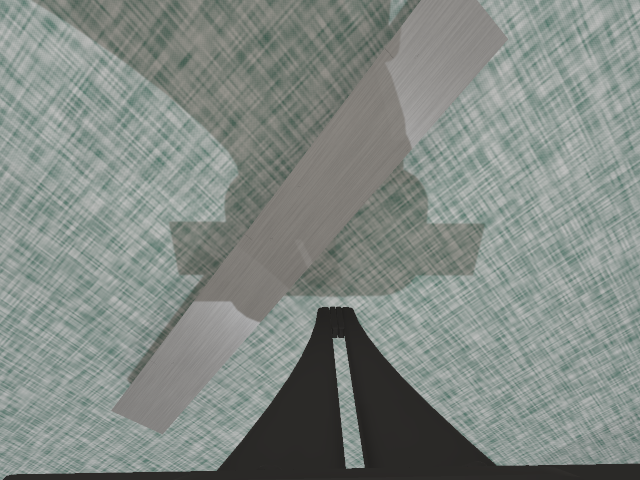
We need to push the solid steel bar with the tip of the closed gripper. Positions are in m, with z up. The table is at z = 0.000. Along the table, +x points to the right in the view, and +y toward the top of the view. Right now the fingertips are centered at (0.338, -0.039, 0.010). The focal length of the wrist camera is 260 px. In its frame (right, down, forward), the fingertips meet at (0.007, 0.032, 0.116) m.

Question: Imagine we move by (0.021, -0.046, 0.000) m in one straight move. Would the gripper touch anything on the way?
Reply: No.
